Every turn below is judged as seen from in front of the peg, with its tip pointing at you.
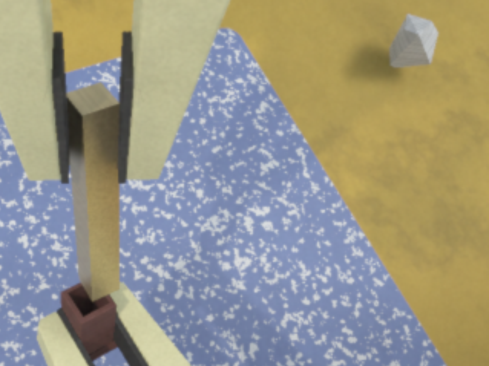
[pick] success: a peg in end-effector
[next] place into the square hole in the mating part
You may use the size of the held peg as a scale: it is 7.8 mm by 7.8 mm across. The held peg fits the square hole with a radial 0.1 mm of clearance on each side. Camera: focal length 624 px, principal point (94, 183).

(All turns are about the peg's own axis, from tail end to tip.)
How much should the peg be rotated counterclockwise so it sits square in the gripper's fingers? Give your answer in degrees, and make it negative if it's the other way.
26
